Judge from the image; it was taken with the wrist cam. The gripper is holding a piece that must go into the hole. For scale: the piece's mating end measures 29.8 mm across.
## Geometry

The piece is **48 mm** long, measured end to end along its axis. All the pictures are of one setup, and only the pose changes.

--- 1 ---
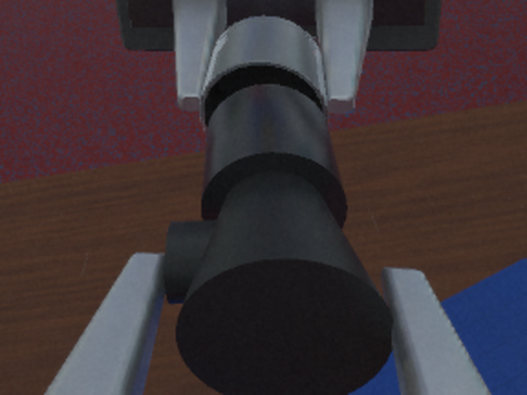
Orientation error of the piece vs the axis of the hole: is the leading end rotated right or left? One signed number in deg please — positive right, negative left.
-5
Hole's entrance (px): (262, 116)
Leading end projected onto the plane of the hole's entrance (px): (268, 112)
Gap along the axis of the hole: 0.008 m

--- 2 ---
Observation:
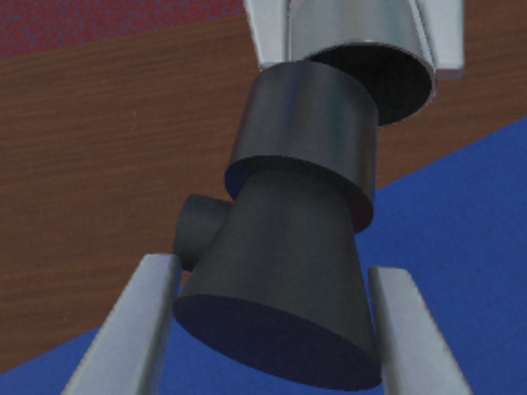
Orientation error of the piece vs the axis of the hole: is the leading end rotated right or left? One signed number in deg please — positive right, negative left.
9
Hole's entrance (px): (360, 89)
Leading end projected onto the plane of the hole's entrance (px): (311, 88)
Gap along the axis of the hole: 0.004 m

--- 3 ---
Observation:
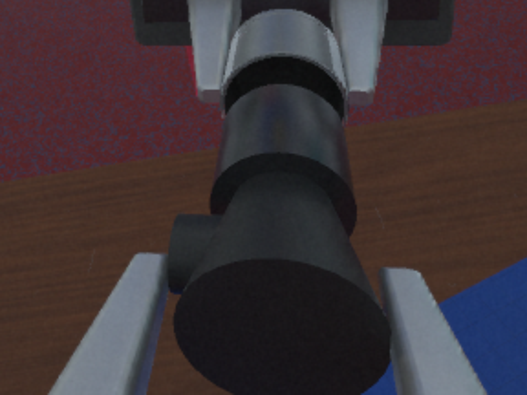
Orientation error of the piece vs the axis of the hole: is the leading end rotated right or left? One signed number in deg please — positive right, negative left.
0
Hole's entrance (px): (283, 108)
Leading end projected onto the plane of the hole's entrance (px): (283, 108)
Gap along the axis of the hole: 0.010 m

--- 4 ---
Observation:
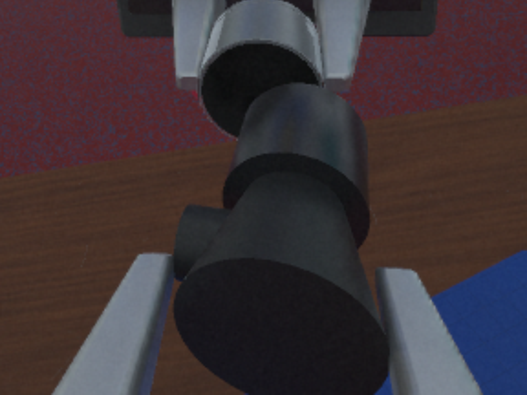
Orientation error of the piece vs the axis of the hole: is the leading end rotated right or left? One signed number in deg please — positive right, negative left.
7
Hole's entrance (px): (260, 94)
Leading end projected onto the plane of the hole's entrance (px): (303, 104)
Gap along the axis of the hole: 0.011 m

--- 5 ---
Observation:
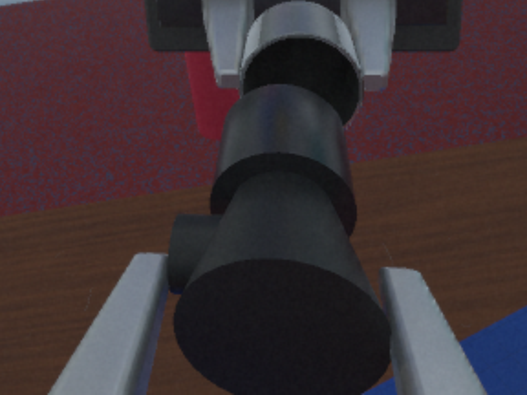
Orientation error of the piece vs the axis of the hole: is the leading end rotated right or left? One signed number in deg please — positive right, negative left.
0
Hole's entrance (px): (300, 90)
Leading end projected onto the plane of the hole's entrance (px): (283, 100)
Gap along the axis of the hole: 0.015 m

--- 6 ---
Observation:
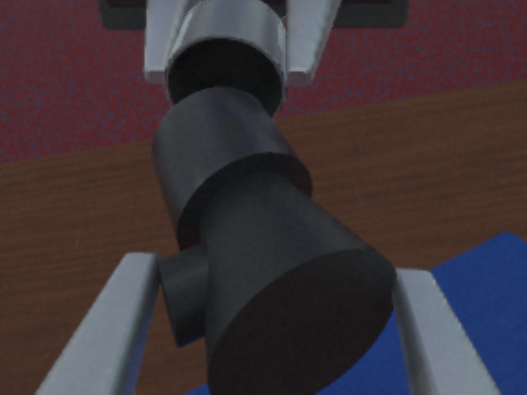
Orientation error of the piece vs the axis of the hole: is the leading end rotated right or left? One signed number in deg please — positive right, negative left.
-27
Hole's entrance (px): (224, 88)
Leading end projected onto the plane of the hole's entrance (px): (218, 92)
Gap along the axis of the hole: 0.018 m

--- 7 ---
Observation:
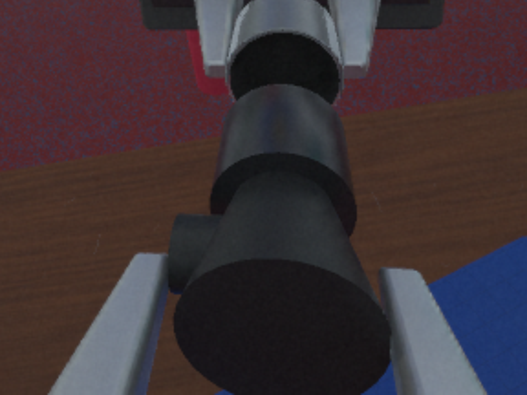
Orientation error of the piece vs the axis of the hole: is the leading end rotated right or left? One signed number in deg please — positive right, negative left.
0
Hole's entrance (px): (283, 81)
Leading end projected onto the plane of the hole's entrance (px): (283, 81)
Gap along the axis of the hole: 0.022 m
